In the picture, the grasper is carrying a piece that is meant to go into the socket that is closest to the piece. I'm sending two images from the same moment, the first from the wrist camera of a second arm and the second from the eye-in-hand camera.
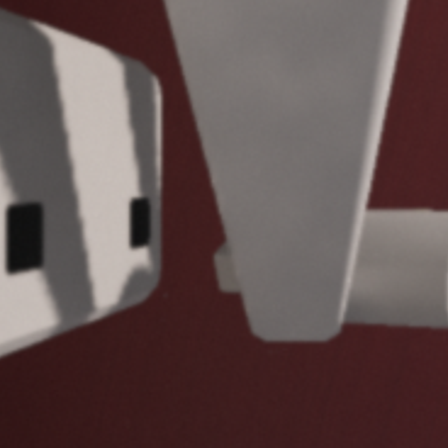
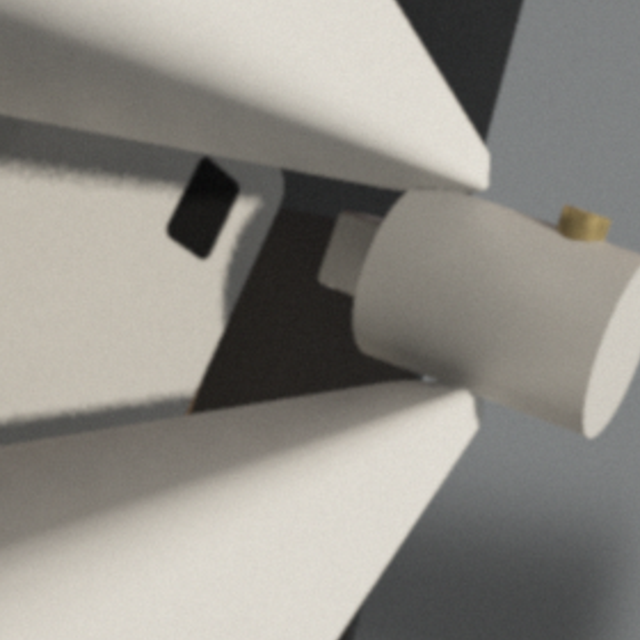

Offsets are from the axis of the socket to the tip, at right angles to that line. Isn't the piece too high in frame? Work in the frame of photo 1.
No
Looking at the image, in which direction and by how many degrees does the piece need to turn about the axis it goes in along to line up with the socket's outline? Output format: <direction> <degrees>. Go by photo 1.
clockwise 24
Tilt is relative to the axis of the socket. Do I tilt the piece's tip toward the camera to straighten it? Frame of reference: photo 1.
Yes.
